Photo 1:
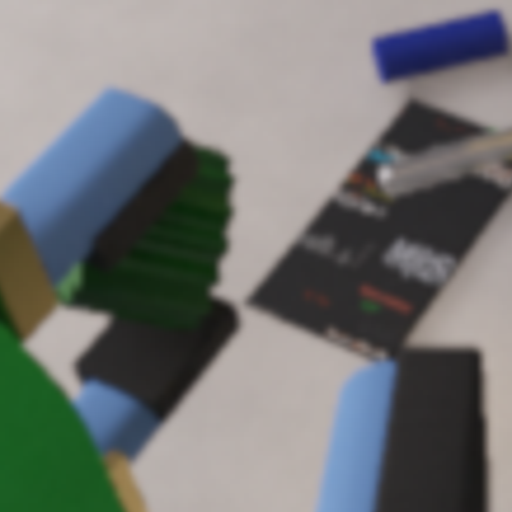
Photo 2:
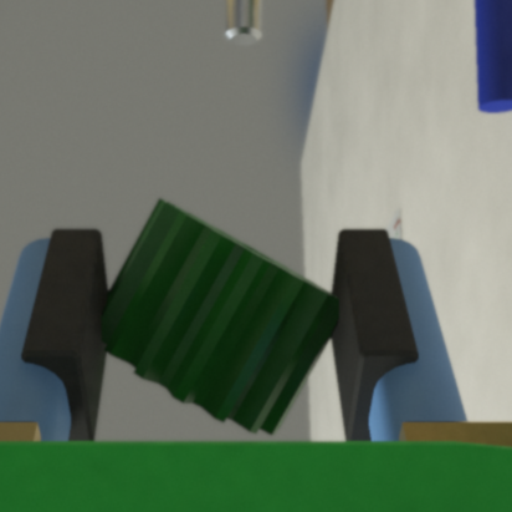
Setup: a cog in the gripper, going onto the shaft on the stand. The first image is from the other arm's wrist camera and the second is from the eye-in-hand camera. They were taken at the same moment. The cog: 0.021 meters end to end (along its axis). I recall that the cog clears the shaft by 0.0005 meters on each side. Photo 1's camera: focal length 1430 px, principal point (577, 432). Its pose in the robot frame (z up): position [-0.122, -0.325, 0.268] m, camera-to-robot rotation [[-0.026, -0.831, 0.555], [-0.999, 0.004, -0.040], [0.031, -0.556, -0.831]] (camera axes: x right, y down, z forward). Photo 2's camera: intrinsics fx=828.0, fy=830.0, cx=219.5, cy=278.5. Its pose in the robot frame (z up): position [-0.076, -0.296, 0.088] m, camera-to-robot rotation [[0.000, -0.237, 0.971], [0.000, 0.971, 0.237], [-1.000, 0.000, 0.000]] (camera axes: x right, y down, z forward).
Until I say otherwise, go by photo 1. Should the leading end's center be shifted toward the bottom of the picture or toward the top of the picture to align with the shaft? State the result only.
up

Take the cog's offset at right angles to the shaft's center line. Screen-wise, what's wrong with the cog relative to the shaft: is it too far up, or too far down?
It's too far down on the screen.

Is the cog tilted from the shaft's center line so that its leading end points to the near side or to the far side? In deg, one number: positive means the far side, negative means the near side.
14.3

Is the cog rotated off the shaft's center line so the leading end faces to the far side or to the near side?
far side

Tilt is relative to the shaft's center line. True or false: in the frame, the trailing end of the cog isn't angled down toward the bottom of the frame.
True

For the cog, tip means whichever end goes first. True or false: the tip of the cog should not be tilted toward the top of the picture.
False

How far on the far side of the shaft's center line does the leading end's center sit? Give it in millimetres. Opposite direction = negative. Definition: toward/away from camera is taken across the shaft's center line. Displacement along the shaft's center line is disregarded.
1

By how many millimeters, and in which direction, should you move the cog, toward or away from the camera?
1 mm toward the camera

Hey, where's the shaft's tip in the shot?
(383, 181)

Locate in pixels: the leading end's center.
(204, 241)

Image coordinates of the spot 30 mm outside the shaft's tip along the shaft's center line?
(215, 231)

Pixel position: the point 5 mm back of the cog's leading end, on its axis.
(175, 234)

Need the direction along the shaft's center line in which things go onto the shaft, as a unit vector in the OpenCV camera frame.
[0.91, -0.32, 0.25]

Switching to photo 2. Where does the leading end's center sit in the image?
(255, 251)

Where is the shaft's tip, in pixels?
(243, 39)

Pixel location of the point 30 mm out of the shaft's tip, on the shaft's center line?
(244, 236)

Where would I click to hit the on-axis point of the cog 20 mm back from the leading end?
(187, 371)

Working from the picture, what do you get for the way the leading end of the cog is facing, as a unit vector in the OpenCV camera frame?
[0.49, -0.87, -0.07]

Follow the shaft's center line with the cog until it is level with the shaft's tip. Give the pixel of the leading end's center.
(253, 39)

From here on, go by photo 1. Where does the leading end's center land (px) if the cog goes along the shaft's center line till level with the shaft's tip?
(384, 187)
